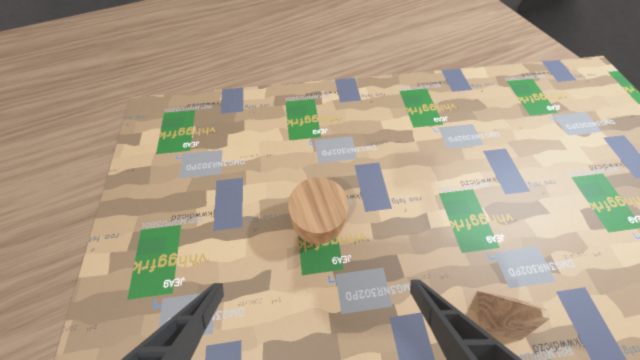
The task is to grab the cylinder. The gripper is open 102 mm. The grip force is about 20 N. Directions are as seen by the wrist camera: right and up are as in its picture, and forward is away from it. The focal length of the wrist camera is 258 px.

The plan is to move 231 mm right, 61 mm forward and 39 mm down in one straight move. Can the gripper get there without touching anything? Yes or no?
No

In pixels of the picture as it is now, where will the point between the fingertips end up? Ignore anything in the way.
(613, 304)

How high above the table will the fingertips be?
35 mm
